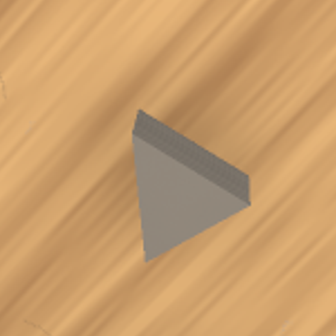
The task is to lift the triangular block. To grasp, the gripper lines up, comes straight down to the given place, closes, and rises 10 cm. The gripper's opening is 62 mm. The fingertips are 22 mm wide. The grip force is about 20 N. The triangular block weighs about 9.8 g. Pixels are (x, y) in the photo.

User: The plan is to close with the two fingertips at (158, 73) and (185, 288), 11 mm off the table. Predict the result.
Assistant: It's held firmly, and lifts cleanly.
